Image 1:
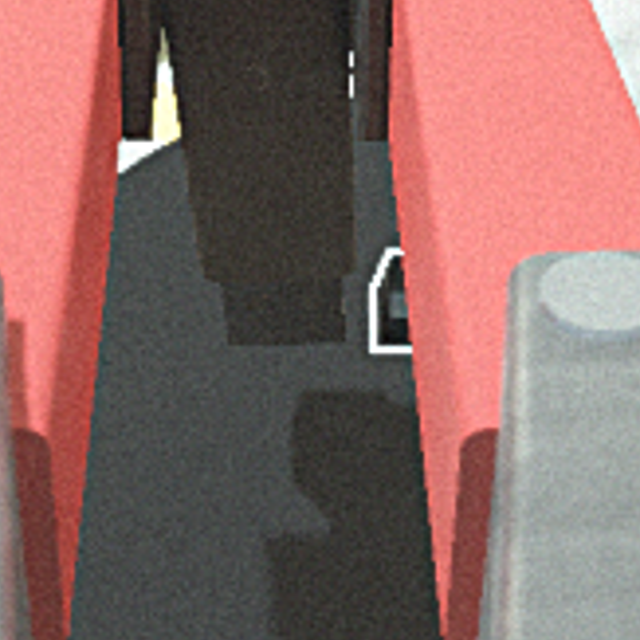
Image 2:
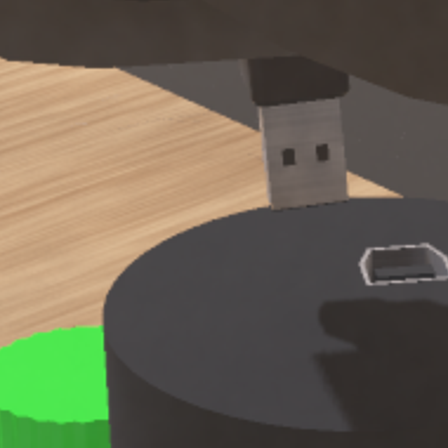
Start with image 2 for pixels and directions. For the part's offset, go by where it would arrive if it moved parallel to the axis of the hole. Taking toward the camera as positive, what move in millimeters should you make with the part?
-7.6 mm

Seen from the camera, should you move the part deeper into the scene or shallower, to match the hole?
Deeper

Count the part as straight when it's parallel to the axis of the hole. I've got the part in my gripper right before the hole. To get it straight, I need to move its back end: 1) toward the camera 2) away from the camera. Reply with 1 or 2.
1

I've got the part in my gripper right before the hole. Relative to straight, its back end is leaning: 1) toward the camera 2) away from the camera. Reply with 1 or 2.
2

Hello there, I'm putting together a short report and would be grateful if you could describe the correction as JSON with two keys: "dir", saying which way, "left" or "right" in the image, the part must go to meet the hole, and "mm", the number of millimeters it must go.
{"dir": "right", "mm": 10.3}

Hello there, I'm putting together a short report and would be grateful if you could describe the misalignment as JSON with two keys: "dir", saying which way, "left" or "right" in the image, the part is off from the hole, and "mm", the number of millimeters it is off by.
{"dir": "left", "mm": 10.3}

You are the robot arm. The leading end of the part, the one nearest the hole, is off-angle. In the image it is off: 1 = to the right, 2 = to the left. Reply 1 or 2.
1

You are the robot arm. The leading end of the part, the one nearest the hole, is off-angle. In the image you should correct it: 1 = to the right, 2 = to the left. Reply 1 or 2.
2
